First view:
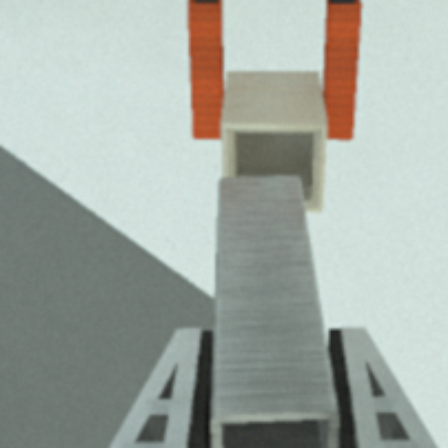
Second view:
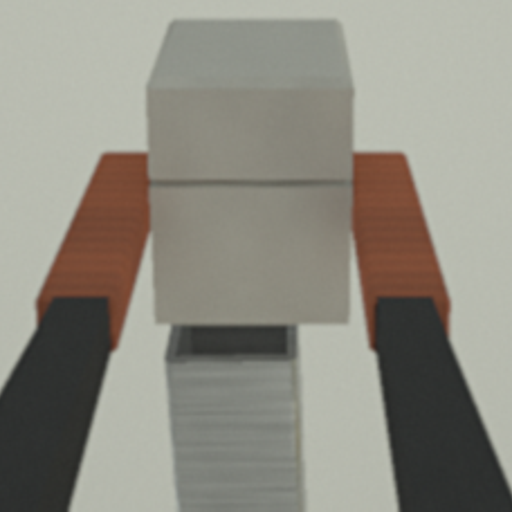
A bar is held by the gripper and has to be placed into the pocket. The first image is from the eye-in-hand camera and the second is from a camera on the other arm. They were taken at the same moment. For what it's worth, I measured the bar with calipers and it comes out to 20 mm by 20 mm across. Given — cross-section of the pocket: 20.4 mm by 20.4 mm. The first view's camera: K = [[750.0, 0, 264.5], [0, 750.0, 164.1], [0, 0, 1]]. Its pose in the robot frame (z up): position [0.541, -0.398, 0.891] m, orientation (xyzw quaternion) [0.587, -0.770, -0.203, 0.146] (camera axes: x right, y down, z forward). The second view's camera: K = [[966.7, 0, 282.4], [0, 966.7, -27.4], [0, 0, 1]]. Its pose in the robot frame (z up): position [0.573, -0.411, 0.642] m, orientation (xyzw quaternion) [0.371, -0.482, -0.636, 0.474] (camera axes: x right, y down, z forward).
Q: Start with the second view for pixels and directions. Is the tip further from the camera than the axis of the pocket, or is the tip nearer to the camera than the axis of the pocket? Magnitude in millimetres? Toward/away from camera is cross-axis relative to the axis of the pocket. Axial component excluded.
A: 5.2 mm further

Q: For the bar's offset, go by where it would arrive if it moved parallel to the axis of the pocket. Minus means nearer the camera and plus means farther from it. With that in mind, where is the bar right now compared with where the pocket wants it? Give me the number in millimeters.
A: +5.2 mm

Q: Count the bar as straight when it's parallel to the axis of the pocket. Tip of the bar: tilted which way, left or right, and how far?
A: 2° to the left

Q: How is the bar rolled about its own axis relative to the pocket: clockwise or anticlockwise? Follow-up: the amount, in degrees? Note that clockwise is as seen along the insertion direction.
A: 1° anticlockwise
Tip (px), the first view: [259, 211]
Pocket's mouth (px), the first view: [273, 169]
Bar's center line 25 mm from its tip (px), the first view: [263, 273]
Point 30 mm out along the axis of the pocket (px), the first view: [275, 236]
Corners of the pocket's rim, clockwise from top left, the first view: [233, 134], [314, 134], [311, 203], [234, 203]
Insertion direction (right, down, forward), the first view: [0.00, -0.49, 0.87]
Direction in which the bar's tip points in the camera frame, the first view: [-0.04, -0.48, 0.88]
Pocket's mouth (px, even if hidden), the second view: [254, 272]
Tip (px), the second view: [234, 321]
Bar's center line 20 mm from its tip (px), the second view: [240, 428]
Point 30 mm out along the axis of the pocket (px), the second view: [256, 440]
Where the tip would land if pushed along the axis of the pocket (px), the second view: [233, 254]
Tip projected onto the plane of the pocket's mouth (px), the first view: [260, 186]

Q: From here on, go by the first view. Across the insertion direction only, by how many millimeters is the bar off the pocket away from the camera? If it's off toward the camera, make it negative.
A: +5.0 mm

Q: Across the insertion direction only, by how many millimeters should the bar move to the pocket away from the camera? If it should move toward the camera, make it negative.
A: -5.0 mm
